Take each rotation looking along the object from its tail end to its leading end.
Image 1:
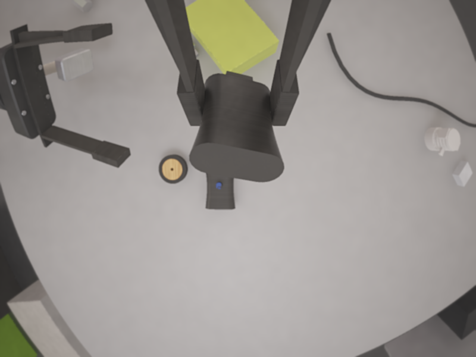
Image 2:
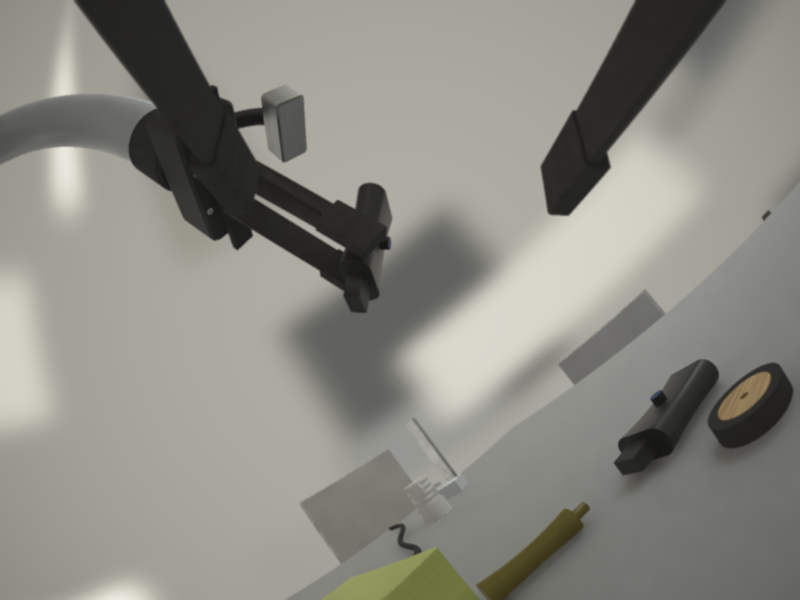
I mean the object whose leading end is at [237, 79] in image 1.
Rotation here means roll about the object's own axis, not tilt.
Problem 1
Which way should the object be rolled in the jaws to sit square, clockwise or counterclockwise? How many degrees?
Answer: 15° counterclockwise
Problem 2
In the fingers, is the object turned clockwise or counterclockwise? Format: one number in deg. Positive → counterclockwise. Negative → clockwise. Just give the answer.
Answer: -15
